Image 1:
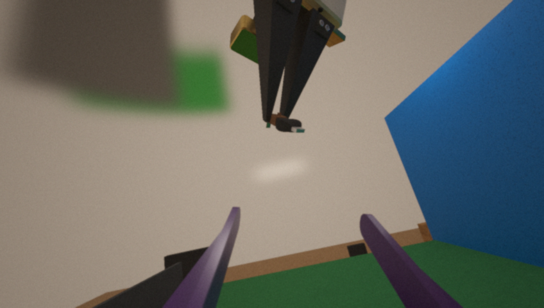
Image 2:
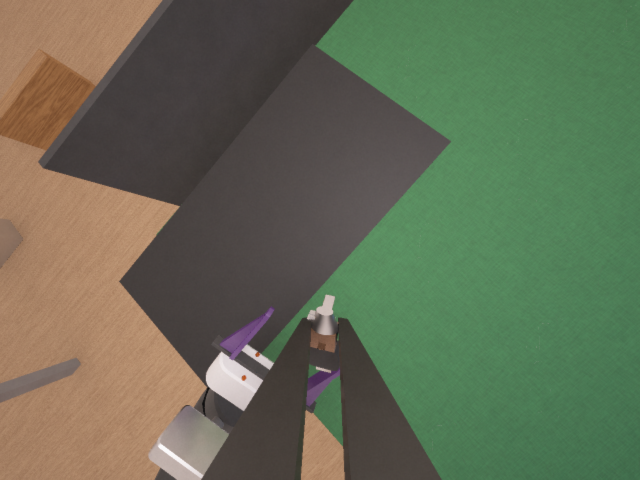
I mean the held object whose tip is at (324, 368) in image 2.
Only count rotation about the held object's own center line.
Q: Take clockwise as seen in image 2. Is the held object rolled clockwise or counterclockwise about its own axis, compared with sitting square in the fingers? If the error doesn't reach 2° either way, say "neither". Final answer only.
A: clockwise
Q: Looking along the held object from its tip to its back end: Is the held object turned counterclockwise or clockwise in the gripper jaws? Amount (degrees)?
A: counterclockwise, 13°
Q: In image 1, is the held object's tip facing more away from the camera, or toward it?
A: toward
